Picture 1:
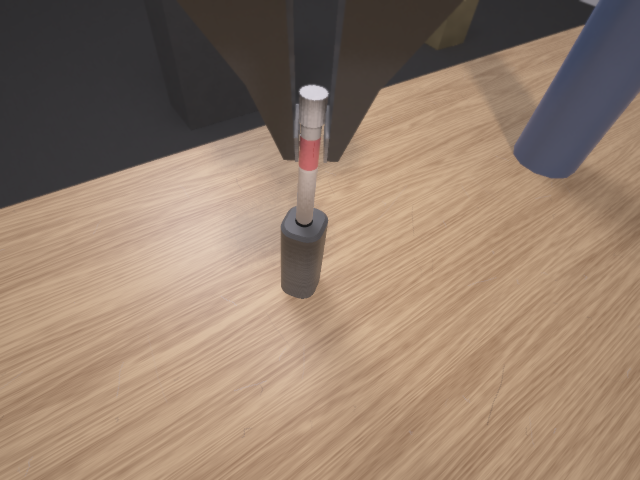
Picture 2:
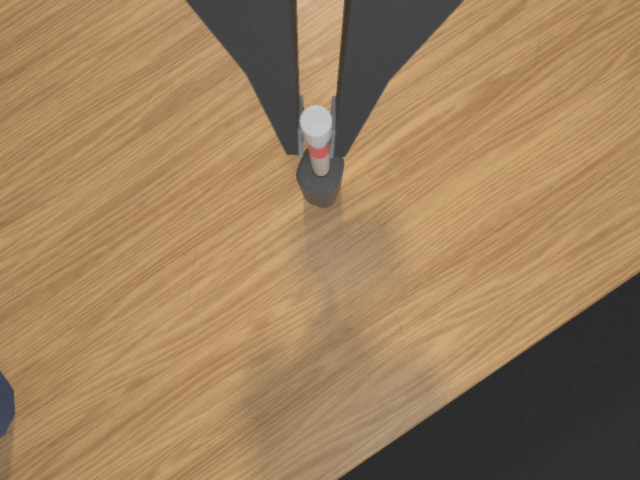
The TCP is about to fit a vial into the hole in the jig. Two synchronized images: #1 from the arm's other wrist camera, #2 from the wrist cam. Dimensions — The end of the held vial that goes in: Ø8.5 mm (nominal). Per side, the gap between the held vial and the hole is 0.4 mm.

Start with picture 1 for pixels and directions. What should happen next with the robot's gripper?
It's lined up and straight, so guide it straight in.
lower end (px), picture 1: (304, 218)
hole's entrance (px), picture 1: (304, 220)
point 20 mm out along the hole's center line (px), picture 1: (306, 192)
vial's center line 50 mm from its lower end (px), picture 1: (310, 136)
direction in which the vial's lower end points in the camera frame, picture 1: [-0.09, 0.63, 0.77]
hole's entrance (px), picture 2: (321, 168)
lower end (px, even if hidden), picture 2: (320, 168)
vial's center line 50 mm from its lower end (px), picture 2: (317, 138)
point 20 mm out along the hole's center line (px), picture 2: (320, 159)
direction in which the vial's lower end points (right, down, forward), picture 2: [0.01, 0.04, 1.00]
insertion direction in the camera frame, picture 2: [0.01, 0.04, 1.00]
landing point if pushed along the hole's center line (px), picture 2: (320, 168)
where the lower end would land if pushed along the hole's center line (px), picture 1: (304, 220)
